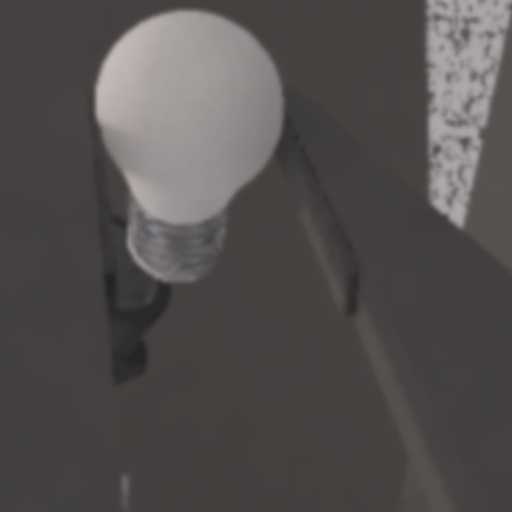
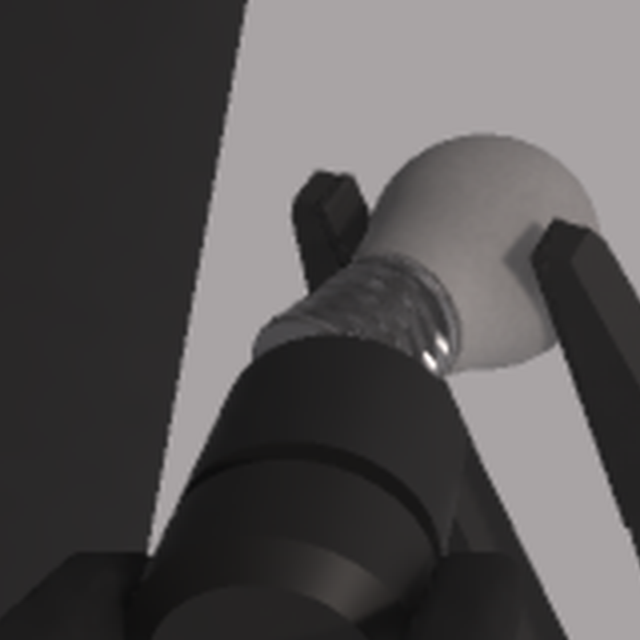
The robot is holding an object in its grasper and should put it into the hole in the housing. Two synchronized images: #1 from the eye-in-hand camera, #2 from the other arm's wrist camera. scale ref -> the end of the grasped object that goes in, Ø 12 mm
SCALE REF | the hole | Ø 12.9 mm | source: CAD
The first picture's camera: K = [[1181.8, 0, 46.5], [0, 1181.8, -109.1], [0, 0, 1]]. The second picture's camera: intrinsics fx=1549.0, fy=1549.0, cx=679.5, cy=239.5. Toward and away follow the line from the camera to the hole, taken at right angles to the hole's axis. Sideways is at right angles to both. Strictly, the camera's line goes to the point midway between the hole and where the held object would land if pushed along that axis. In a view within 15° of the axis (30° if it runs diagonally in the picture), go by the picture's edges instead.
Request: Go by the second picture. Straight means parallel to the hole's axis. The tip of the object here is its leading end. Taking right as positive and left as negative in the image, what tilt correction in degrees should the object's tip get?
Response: 24°

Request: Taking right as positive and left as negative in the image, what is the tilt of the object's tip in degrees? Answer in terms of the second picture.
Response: -24°

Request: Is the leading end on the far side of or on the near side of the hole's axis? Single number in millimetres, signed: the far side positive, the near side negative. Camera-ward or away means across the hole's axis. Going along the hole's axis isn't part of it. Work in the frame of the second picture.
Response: 3

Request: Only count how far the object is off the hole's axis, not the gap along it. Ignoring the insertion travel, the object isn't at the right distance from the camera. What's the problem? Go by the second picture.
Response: It's too far from the camera.
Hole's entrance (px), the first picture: [113, 264]
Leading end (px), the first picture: [174, 243]
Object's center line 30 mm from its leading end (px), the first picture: [191, 74]
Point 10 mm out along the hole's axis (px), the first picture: [150, 217]
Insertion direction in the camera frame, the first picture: [-0.42, 0.74, 0.52]
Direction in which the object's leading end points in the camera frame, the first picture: [0.00, 0.80, 0.60]
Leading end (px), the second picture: [310, 386]
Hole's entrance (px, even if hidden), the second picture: [345, 434]
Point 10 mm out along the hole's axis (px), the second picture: [370, 359]
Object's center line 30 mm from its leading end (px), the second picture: [512, 230]
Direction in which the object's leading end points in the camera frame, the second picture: [-0.42, 0.40, -0.81]
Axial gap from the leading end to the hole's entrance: 8 mm
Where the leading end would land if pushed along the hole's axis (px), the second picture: [286, 448]
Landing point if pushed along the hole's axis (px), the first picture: [144, 280]
